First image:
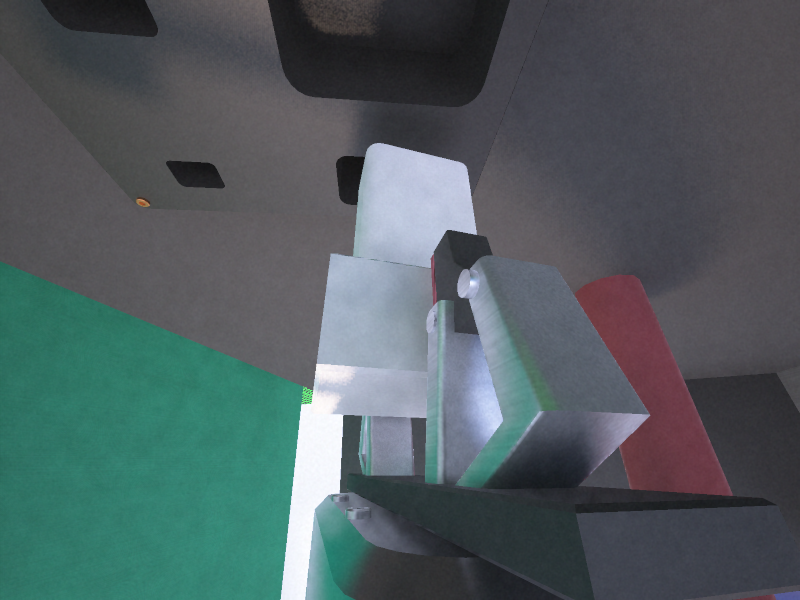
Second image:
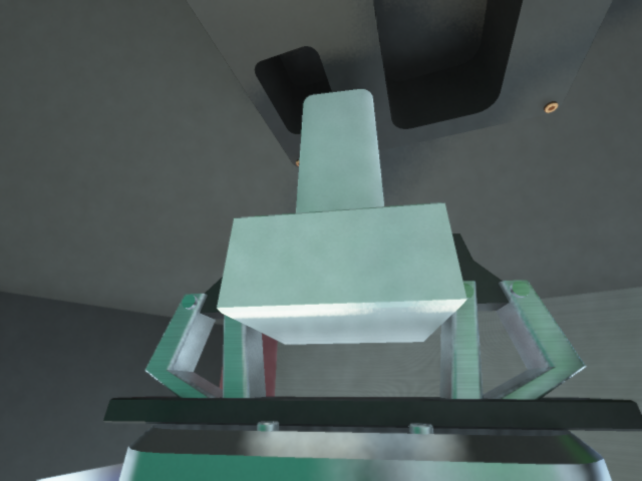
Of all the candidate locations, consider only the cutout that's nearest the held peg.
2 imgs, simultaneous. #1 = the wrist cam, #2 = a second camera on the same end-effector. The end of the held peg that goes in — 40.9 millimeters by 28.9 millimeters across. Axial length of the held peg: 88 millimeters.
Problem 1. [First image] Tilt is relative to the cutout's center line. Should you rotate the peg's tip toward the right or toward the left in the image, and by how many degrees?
Toward the left, 2°

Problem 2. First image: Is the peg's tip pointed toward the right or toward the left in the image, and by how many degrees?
Toward the right, 2°

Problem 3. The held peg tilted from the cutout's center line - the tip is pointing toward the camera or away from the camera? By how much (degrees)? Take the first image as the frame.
away, 1°

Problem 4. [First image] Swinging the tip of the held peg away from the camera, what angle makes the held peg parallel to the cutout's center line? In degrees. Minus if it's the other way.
-1

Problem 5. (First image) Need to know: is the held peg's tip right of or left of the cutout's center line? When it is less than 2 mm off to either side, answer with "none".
right

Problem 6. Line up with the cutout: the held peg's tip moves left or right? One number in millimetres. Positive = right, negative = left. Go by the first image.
-13.3

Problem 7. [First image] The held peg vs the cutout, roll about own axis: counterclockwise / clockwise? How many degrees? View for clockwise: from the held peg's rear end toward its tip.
clockwise, 10°

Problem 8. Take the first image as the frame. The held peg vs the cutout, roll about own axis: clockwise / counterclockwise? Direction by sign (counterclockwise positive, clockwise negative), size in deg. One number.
-10

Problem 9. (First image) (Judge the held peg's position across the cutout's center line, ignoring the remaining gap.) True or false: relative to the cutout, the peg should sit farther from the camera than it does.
True

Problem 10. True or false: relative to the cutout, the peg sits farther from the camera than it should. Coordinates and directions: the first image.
False
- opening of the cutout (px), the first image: (381, 183)
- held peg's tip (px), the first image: (411, 182)
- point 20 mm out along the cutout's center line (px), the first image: (381, 215)
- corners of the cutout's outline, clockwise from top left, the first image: (334, 155), (428, 160), (419, 207), (340, 204)
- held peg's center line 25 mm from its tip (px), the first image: (412, 229)
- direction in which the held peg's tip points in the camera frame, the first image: [0.00, -0.88, 0.47]
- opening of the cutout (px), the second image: (301, 97)
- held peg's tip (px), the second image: (341, 132)
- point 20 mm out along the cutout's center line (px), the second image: (299, 128)
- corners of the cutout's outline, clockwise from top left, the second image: (249, 64), (314, 42), (343, 123), (291, 136)
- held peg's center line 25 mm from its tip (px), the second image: (342, 174)
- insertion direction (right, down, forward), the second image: [0.00, -0.90, 0.44]
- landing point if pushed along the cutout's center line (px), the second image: (341, 108)
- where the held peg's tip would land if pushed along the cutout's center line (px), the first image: (409, 156)

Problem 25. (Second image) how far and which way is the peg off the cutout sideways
19.1 mm right

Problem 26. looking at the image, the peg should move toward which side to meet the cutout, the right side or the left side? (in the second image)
the left side
